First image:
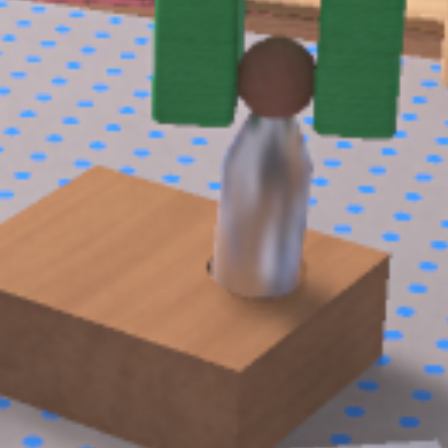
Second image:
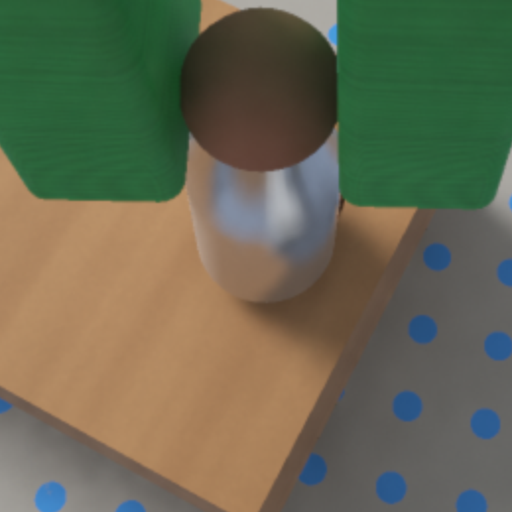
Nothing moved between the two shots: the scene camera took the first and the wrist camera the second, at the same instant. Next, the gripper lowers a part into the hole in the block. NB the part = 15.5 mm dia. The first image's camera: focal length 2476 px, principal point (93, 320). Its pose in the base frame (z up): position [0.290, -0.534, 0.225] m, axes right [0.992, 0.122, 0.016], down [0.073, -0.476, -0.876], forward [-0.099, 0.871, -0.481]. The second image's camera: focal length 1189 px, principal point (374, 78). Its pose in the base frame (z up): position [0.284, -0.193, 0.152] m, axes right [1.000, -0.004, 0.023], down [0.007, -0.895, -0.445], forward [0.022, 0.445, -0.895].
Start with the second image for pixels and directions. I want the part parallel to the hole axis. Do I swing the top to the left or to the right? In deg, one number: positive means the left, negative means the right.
+3
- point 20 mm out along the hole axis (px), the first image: (263, 166)
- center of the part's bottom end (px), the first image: (255, 279)
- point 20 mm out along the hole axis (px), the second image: (258, 113)
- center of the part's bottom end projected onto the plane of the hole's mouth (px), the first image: (255, 285)
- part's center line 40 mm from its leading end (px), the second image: (261, 82)
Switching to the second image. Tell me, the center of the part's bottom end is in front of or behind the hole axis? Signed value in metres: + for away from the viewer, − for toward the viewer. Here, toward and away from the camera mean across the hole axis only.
-0.007
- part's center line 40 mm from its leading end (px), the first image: (278, 69)
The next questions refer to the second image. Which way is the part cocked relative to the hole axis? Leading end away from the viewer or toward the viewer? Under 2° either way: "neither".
neither
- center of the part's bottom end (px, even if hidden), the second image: (266, 237)
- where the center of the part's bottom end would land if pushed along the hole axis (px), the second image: (266, 240)
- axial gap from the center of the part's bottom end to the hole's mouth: 0.001 m
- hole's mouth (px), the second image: (269, 185)
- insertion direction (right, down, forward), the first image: [-0.02, 0.88, 0.48]
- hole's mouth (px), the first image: (257, 268)
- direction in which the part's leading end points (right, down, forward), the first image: [-0.06, 0.87, 0.49]
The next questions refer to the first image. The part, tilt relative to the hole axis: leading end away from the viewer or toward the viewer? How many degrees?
0°
